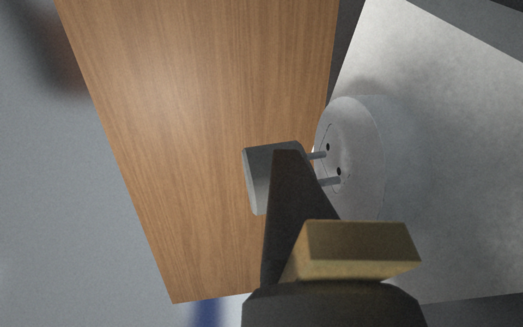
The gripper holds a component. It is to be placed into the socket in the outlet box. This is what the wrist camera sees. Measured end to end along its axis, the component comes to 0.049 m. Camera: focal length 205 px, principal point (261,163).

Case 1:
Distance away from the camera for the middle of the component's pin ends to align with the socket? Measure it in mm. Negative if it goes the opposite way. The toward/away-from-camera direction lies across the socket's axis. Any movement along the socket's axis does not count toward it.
+5.6
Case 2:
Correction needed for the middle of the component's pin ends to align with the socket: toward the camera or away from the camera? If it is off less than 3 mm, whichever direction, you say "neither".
Away
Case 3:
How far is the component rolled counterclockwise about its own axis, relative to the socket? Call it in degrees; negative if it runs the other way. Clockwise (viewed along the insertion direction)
+1
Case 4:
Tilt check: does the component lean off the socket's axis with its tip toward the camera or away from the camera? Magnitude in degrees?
Away, 1°
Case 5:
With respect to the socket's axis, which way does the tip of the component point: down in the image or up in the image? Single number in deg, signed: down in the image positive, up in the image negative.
-5
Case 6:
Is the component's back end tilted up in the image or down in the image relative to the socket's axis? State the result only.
Down
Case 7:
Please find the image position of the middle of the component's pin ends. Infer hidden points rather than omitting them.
(331,166)
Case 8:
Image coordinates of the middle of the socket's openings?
(333,158)
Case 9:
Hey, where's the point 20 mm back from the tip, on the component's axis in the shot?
(298,171)
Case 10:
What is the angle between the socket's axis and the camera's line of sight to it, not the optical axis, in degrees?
64°
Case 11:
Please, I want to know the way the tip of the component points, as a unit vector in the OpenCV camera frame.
[0.98, -0.16, 0.14]
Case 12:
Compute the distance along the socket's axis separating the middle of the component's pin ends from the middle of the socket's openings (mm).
3.8 mm
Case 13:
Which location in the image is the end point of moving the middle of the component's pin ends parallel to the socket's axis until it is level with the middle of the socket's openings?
(338,165)
